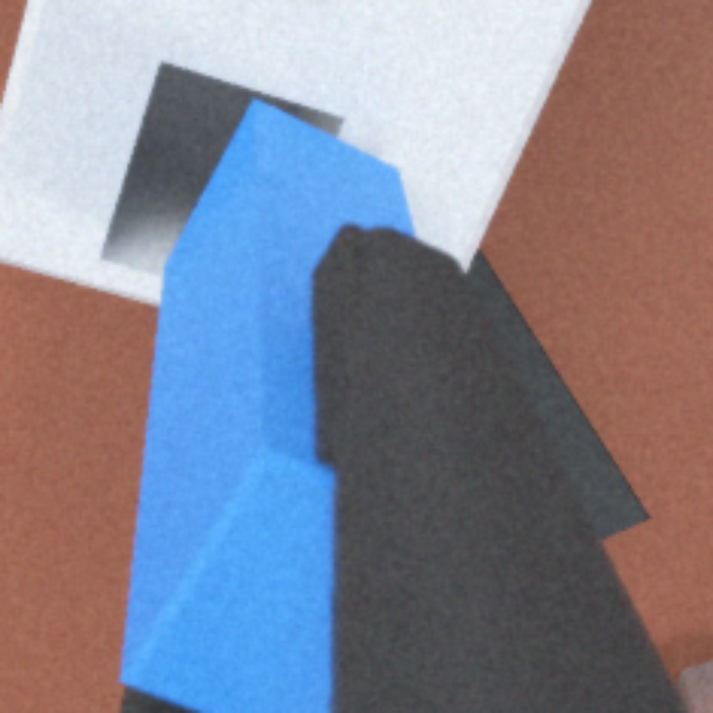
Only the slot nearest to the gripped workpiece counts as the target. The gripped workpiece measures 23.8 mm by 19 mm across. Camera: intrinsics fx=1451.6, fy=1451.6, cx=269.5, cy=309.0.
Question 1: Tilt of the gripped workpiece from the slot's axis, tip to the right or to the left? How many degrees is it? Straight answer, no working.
Left, 1.0 degrees
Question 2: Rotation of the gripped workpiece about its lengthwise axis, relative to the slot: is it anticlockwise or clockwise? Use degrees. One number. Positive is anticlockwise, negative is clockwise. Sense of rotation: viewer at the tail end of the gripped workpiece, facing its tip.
-9.1
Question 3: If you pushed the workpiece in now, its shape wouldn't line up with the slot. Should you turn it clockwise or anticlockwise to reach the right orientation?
Turn it anticlockwise.
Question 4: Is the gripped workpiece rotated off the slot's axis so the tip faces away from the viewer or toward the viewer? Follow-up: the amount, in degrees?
Away, 3.3 degrees
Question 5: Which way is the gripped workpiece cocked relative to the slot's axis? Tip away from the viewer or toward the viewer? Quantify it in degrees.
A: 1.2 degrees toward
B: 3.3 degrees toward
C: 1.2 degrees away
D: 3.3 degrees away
D
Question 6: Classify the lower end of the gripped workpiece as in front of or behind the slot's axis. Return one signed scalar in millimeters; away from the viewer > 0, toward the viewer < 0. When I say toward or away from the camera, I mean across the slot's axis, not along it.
2
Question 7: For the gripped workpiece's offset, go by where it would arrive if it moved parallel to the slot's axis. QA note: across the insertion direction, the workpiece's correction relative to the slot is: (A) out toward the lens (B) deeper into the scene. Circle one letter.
A
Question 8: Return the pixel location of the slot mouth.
(218, 190)
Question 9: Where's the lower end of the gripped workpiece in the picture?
(279, 215)
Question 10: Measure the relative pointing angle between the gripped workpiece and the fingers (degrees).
5.3 degrees
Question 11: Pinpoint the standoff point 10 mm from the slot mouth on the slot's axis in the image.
(215, 229)
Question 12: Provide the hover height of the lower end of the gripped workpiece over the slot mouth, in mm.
2 mm
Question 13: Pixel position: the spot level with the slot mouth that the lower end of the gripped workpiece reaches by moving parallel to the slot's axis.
(279, 208)
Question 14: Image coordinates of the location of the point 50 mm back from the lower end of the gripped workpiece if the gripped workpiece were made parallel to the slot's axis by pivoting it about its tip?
(282, 470)
